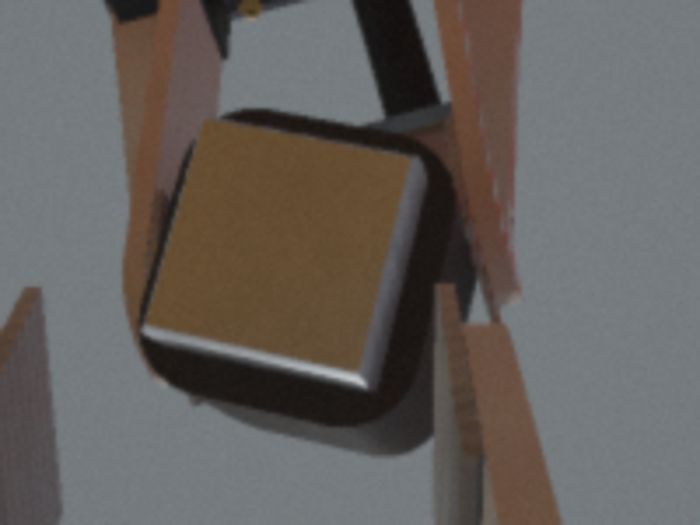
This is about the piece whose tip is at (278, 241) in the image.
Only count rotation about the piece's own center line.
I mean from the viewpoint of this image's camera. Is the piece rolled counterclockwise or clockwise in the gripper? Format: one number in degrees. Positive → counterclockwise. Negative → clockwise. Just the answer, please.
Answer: -25

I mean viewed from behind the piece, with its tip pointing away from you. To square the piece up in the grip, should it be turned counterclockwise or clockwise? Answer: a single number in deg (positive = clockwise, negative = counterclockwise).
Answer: +25

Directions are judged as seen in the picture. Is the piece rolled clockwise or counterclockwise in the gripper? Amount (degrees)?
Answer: Clockwise, 25°

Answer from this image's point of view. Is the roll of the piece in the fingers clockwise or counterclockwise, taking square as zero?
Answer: Clockwise

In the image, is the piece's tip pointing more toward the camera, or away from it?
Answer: Toward
